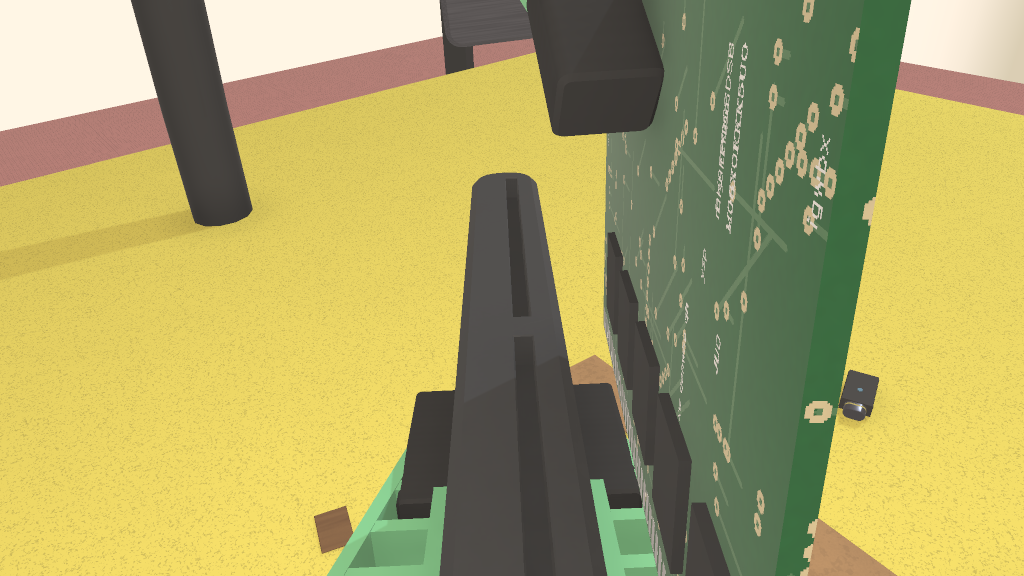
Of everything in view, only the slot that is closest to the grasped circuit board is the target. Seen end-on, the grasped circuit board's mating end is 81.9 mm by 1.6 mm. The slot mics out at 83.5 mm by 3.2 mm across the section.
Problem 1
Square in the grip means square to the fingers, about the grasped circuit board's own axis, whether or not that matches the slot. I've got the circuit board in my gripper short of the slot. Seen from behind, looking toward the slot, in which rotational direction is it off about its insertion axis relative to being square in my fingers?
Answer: Clockwise
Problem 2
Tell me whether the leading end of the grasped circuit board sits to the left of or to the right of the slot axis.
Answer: Right
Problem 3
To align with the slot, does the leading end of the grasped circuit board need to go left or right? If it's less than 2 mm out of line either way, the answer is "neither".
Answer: Left
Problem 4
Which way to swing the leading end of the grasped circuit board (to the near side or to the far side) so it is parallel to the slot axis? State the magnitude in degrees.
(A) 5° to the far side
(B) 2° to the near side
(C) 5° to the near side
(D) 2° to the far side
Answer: D
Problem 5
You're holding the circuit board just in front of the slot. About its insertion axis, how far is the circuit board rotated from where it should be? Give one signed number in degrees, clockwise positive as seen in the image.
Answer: +2°
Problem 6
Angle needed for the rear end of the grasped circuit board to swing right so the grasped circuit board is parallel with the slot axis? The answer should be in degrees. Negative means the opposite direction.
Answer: 0
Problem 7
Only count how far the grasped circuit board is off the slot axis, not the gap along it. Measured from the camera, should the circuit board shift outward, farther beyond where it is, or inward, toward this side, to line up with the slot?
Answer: Inward
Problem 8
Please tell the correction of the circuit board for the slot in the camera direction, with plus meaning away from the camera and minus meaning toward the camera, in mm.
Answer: -2.1 mm
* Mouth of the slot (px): (536, 509)
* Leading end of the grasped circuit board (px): (644, 481)
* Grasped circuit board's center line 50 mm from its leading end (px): (666, 36)
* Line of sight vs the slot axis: 46°
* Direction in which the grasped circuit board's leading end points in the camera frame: [0.04, 0.91, 0.41]
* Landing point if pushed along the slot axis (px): (642, 502)
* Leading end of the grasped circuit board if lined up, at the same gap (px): (535, 488)
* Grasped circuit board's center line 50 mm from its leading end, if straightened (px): (668, 38)
